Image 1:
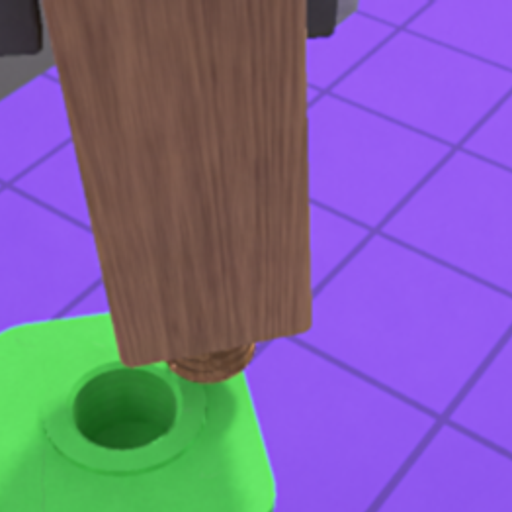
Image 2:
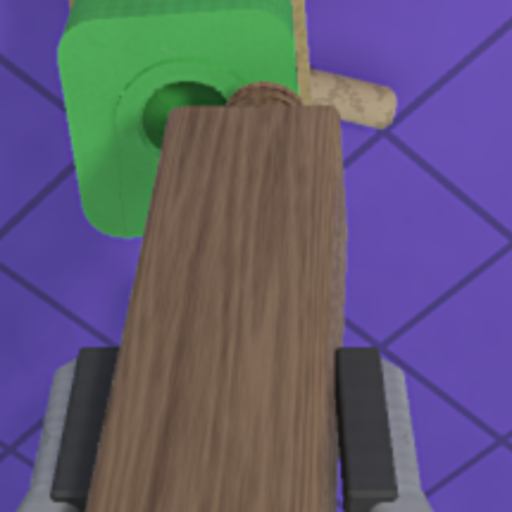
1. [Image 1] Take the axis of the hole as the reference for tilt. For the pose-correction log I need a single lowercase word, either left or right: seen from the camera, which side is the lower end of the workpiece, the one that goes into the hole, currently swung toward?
right
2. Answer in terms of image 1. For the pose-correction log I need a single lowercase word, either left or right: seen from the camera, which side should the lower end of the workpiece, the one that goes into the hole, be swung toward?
left
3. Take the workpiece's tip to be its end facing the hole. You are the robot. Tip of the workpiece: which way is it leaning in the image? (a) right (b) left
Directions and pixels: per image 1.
a
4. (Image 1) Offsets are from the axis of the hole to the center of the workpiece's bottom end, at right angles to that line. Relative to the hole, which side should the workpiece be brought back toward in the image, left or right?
Left
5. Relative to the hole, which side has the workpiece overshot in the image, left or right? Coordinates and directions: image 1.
Right
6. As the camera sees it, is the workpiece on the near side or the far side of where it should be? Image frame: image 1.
the far side
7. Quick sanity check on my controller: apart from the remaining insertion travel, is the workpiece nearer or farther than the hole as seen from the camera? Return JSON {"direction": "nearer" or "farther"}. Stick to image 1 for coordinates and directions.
{"direction": "farther"}
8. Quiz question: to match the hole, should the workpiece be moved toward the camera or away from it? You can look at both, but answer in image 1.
Toward it
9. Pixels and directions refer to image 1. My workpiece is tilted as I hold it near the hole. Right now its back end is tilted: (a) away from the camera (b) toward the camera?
b
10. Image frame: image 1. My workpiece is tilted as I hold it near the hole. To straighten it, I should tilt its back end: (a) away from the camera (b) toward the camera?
a
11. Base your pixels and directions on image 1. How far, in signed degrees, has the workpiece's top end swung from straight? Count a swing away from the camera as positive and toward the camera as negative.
-2°
